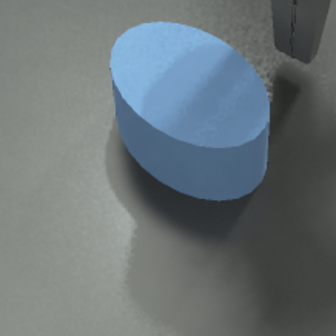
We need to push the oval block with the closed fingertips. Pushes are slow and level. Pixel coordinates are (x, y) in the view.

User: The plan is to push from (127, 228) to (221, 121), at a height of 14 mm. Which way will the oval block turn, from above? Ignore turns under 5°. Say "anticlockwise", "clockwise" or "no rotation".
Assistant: anticlockwise
